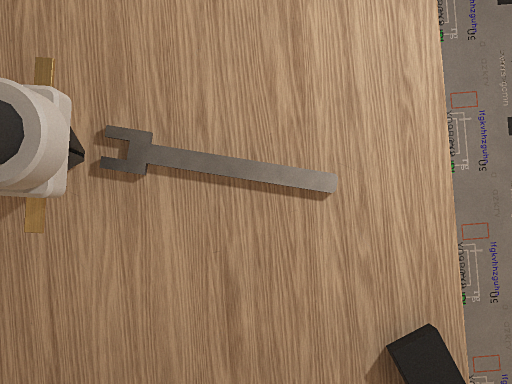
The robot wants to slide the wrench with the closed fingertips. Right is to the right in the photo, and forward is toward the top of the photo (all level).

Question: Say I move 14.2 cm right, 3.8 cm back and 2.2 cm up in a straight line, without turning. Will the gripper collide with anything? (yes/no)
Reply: yes
